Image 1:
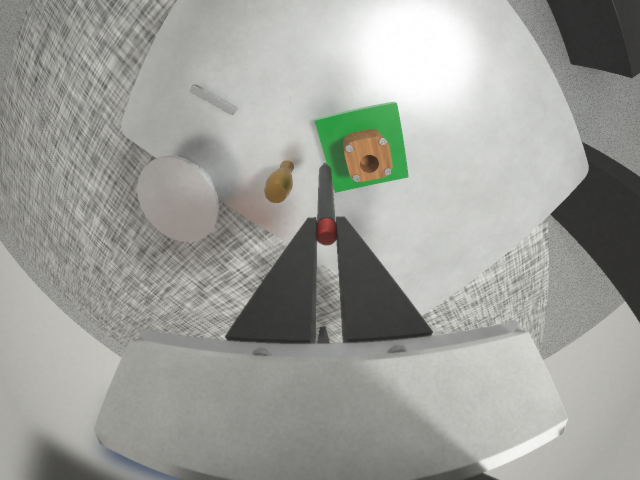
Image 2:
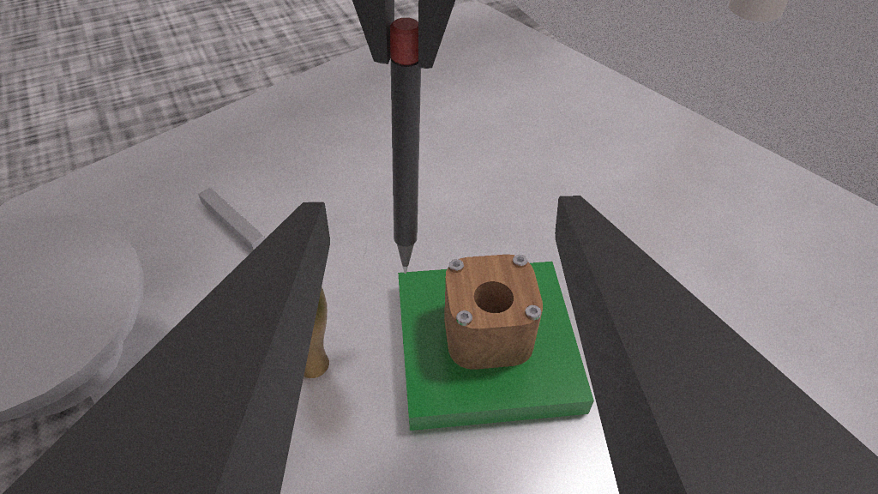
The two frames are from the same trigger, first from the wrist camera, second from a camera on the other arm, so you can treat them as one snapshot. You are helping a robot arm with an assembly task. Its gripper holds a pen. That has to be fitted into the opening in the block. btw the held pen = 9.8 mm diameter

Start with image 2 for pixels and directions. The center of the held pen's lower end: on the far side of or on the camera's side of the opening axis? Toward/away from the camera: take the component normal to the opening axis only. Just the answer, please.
Far side

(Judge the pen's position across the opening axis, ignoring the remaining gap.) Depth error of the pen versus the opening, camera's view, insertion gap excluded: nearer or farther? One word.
farther

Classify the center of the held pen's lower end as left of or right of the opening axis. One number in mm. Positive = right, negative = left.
-40

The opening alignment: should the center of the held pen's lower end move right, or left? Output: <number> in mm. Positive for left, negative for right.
-40

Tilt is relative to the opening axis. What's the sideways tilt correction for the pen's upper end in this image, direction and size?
Left, 1.9°

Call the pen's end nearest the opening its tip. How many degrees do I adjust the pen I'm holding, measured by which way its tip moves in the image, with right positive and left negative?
1.9°

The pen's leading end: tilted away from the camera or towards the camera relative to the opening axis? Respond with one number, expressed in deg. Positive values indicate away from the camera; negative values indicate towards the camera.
-1.0

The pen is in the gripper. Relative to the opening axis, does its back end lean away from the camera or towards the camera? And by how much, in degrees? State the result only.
Away, 1.0°

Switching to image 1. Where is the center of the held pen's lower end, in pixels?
(324, 161)

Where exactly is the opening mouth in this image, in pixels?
(369, 164)

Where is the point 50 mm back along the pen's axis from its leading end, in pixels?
(325, 183)

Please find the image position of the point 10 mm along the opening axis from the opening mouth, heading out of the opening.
(370, 167)

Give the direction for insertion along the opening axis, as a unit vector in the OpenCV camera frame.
[0.02, -0.59, 0.81]

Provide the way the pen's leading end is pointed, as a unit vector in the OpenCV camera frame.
[-0.01, -0.57, 0.82]

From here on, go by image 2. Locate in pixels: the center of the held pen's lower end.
(405, 272)

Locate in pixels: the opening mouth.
(493, 296)

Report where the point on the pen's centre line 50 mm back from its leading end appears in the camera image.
(405, 188)

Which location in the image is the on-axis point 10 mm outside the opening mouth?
(495, 282)

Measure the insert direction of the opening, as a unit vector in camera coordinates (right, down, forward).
[-0.01, 0.67, 0.75]

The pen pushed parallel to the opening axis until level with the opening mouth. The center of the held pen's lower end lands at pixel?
(405, 280)

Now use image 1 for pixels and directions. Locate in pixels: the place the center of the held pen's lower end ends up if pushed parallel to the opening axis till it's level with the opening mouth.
(325, 160)

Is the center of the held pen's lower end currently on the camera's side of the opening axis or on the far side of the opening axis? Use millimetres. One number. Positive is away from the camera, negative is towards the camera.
-11

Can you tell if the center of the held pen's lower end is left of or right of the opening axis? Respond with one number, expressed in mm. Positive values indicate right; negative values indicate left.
-39

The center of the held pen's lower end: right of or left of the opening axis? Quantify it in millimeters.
Left, 39 mm
